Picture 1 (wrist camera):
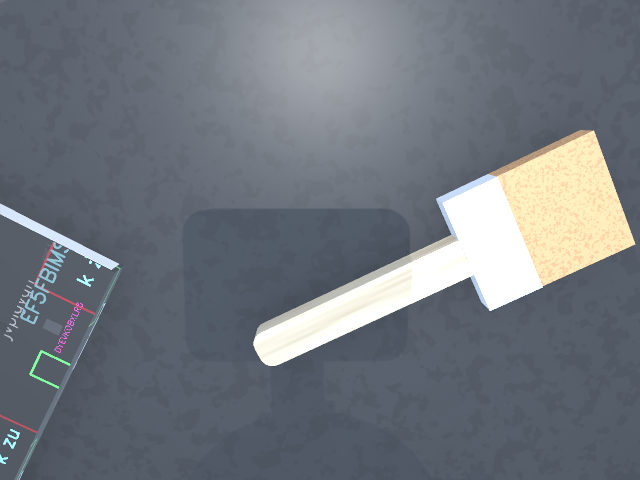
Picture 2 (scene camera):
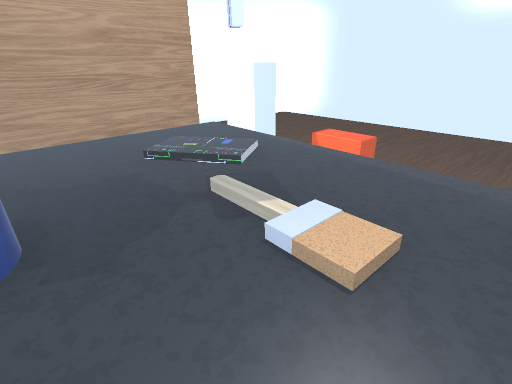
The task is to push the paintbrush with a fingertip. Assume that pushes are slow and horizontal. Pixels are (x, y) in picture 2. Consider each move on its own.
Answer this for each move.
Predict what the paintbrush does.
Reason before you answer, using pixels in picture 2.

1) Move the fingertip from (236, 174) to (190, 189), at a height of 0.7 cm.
Center of mass: (294, 219)
Looking along the push, its line passes 10.7 cm right of the center of mass.
Pushing on the right turns it counterclockwise.
Answer: It slides, and turns counterclockwise by about 20° (seen from above).

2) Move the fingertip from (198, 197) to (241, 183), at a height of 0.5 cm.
Center of mass: (294, 219)
Looking along the push, its line passes 8.9 cm left of the center of mass.
Pushing on the left turns it clockwise.
Answer: It slides, and turns clockwise by about 15° (seen from above).
